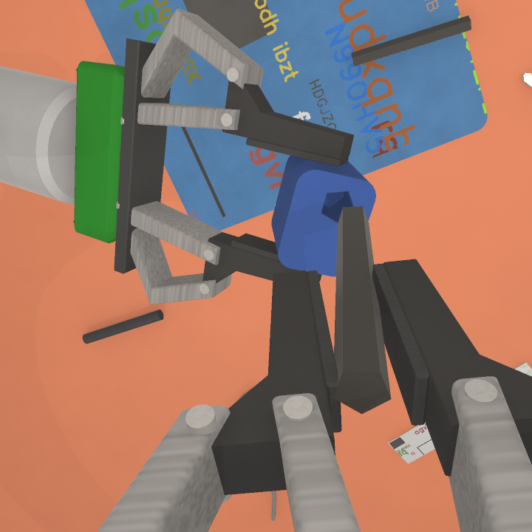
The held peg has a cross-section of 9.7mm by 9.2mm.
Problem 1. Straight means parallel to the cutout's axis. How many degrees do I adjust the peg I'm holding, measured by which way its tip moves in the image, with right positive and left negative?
-11.9°
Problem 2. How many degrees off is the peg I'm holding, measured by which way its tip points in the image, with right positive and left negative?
11.9°
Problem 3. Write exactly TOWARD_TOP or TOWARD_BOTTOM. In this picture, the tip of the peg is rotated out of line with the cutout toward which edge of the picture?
TOWARD_TOP
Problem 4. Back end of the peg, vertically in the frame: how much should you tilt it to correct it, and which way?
2.1°, up
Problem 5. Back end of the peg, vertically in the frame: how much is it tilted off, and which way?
2.1°, down
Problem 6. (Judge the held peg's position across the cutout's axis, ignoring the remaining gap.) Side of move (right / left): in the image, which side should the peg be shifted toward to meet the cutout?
Left
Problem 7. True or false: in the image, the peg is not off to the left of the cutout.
True
